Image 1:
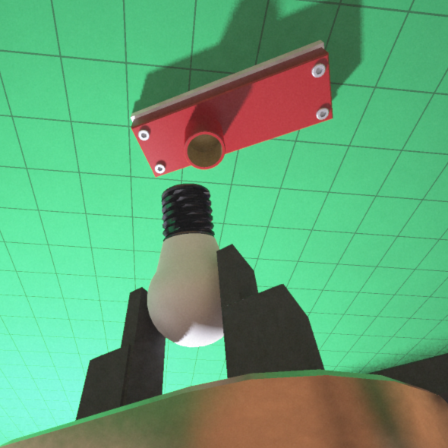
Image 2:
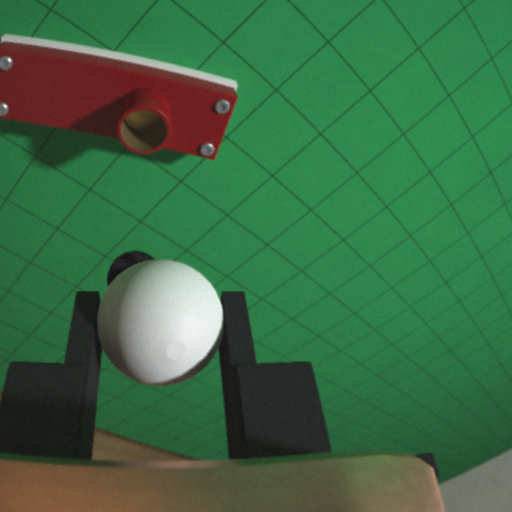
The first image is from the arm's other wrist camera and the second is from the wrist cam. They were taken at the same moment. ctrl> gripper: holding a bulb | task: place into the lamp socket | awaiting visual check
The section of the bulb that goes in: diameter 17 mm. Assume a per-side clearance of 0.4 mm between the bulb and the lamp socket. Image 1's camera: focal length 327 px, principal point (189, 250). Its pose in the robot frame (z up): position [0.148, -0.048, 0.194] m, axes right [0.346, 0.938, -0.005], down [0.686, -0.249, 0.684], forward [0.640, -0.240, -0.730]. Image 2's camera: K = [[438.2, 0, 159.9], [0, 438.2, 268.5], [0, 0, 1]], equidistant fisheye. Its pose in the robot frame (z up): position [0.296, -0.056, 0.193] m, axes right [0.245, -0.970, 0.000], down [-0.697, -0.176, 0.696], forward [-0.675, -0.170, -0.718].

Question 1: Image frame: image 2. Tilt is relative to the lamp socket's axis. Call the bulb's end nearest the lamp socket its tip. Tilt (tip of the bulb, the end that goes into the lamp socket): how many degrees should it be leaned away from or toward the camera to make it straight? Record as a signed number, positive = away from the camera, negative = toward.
-28.8°
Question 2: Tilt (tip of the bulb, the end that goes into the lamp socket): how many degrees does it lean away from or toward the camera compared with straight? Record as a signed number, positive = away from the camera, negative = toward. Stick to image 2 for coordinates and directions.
28.8°
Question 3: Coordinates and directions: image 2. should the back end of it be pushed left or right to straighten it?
left
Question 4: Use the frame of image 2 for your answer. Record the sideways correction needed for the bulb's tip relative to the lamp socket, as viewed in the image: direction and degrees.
Right, 10.4°
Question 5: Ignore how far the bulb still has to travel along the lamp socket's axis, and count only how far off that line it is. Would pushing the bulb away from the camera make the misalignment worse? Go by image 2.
Yes
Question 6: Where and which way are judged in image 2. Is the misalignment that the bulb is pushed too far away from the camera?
Yes
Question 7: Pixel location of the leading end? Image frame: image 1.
(185, 194)
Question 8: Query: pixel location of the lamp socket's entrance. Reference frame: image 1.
(204, 151)
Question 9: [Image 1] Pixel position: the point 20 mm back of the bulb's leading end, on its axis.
(190, 251)
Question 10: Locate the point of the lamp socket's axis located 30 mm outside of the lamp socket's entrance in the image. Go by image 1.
(206, 183)
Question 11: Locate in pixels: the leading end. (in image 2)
(134, 277)
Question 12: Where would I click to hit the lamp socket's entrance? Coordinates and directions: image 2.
(144, 130)
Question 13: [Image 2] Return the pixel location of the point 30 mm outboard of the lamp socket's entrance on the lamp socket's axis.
(141, 170)
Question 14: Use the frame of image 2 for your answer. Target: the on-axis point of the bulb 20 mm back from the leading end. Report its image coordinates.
(147, 299)
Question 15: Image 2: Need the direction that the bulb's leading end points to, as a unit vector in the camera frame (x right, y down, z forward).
[-0.22, -0.27, 0.94]
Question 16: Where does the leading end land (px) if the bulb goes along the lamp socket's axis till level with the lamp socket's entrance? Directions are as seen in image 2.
(141, 168)
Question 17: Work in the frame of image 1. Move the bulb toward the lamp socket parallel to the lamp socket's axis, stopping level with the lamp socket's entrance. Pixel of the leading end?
(187, 121)
